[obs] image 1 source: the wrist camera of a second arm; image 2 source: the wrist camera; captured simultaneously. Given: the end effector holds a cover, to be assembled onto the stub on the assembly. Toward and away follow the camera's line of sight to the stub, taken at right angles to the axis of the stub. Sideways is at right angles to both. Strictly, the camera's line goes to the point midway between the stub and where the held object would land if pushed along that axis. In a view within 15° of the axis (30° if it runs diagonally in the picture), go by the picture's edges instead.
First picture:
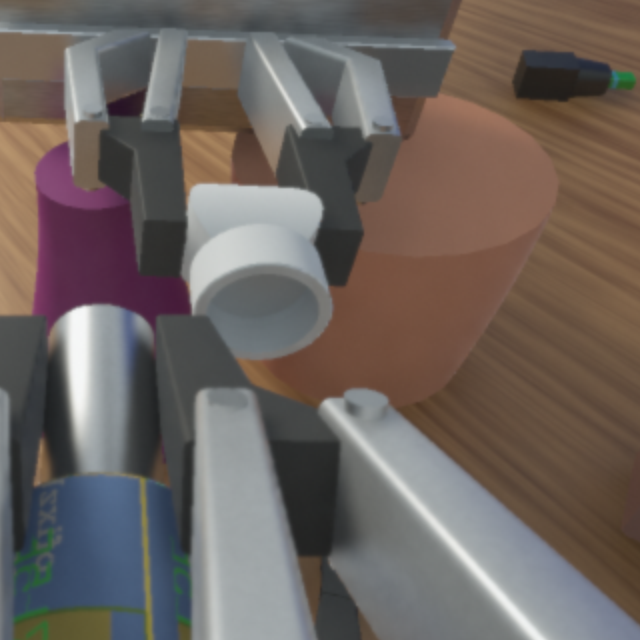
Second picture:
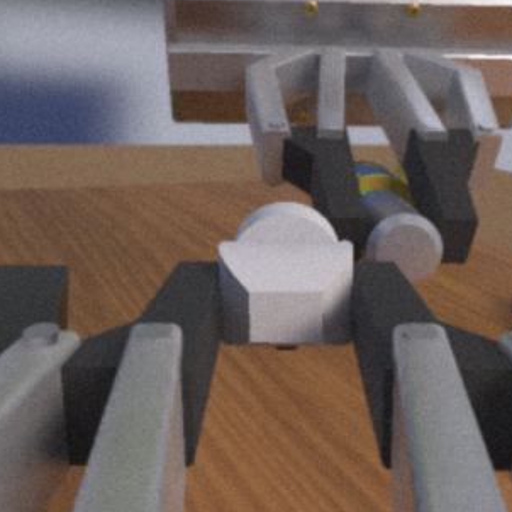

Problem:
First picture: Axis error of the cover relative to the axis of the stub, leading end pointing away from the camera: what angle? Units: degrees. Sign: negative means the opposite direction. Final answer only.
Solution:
-3.1
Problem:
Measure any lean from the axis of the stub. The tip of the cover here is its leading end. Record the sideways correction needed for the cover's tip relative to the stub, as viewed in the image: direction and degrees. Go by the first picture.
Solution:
Right, 2.1°
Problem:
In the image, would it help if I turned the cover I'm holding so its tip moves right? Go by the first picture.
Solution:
Yes
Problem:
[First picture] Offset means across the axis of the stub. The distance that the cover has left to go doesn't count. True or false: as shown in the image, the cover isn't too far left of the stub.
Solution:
True
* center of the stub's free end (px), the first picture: (101,331)
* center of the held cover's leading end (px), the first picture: (261,315)
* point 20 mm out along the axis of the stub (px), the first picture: (101,251)
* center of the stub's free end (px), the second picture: (406,253)
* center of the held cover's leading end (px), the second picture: (285,253)
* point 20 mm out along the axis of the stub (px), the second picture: (431,283)
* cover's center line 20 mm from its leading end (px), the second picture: (285,289)
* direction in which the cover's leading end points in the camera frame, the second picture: [0.04, -0.21, 0.98]
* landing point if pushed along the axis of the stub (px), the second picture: (284,249)
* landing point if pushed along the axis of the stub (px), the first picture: (265,330)
